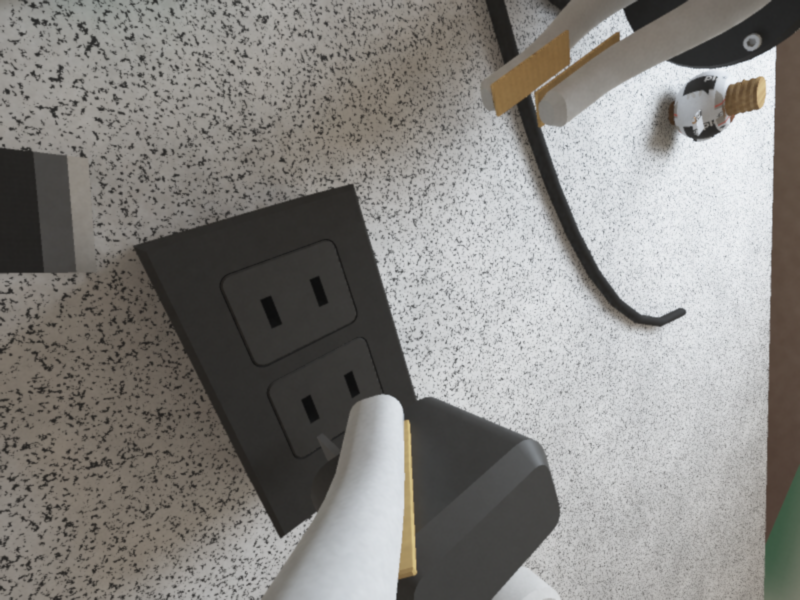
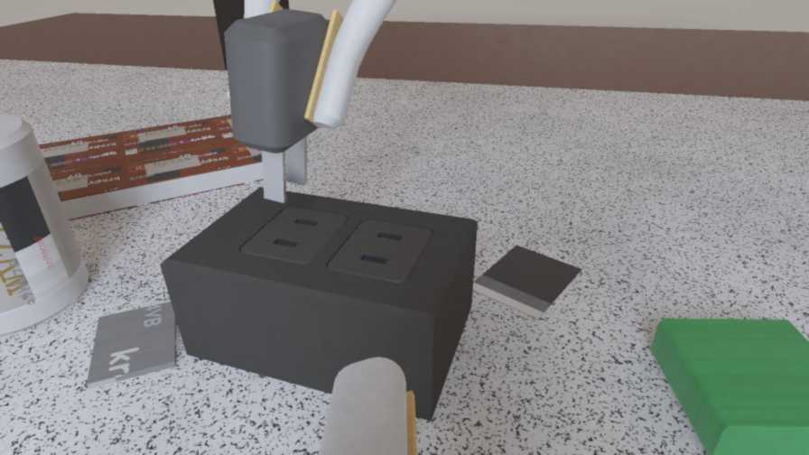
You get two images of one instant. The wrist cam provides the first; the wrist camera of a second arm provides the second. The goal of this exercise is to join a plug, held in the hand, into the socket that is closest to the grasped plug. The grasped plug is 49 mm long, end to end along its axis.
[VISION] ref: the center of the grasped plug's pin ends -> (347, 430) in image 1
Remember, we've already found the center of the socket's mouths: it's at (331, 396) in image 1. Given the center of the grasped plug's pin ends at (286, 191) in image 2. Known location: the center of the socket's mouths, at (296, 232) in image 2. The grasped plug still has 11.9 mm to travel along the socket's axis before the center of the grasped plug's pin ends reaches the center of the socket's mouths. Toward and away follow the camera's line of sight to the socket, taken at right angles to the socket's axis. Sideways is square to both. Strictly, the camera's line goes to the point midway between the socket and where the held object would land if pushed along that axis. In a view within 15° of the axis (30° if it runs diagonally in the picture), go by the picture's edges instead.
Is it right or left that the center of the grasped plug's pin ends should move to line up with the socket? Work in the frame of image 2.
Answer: right
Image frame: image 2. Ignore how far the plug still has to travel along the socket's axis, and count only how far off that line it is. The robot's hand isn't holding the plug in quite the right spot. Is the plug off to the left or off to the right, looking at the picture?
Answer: It's off to the left.
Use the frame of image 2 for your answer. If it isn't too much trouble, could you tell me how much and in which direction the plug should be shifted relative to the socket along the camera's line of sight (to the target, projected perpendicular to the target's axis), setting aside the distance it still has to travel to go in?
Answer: 4 mm toward the camera
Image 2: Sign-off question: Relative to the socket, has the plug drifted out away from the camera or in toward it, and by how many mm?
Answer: Out away from the camera, 4 mm
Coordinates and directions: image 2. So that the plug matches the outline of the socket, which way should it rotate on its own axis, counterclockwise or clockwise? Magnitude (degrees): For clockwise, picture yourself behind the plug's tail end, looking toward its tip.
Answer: clockwise, 1 degree
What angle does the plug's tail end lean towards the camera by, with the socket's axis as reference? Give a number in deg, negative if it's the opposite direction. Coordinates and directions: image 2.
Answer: 2
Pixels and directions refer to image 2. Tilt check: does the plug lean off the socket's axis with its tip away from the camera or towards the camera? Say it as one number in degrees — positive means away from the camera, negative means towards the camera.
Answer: 2
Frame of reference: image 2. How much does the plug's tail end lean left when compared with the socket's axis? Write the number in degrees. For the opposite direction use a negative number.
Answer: -5
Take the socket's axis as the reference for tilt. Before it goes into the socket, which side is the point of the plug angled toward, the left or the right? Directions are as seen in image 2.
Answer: It's angled toward the left.
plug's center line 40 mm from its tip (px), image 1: (455, 516)
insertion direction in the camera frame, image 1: [-0.57, -0.12, 0.81]
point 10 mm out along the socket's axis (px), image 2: (292, 202)
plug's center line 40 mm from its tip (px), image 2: (282, 53)
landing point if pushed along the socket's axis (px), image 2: (291, 226)
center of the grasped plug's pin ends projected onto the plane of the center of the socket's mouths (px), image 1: (326, 412)
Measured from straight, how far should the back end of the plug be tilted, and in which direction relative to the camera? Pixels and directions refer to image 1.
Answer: 6°, away from the camera
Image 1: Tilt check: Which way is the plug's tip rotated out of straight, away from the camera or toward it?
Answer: The tip is rotated 6° away from the camera.
